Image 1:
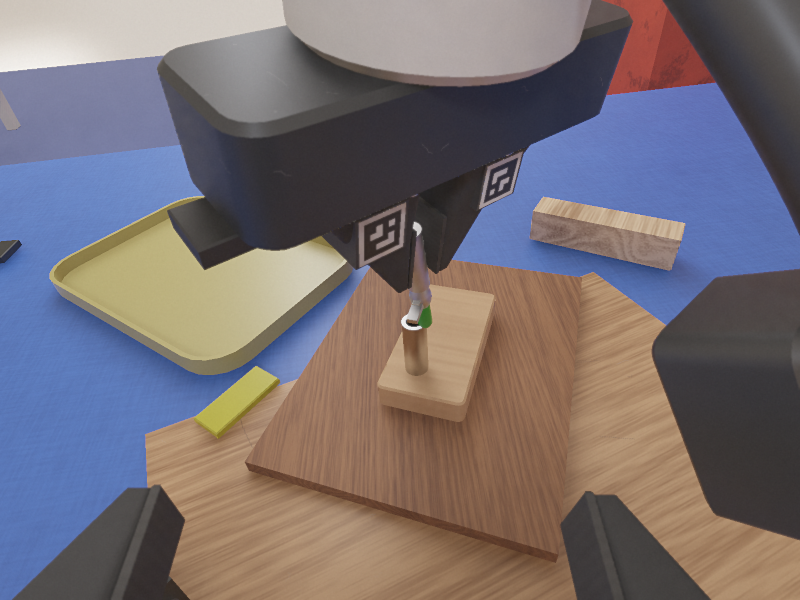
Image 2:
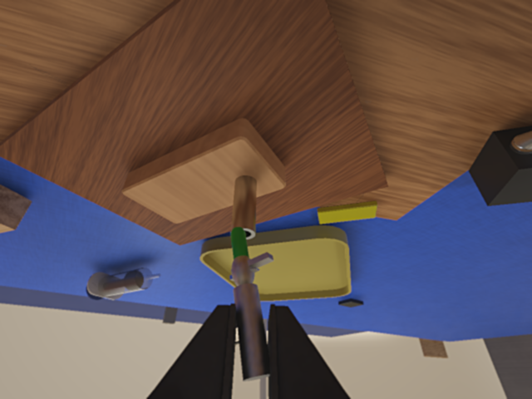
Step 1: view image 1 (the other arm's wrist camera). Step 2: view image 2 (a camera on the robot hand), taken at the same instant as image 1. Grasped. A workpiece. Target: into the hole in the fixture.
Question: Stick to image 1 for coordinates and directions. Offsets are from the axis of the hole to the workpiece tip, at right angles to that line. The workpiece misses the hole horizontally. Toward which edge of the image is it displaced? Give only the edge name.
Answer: right
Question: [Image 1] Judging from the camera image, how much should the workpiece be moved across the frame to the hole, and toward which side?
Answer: 5 mm toward the left
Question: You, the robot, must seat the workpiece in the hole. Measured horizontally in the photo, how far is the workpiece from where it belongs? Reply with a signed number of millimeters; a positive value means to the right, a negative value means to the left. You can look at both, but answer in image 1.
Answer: +5 mm
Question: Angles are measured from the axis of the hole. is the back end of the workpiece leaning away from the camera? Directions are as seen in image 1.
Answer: no
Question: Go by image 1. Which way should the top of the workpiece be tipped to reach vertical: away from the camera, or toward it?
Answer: away
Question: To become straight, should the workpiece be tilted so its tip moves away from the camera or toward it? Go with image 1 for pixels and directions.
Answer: It should be tilted so its tip moves toward the camera.
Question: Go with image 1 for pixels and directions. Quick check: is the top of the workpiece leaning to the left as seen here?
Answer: Yes.
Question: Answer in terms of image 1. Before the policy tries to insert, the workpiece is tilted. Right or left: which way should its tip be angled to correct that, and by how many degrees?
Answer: Left, 5.3 degrees
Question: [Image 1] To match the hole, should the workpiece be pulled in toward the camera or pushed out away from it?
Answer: Pushed out
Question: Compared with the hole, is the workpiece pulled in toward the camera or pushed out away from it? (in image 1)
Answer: Pulled in
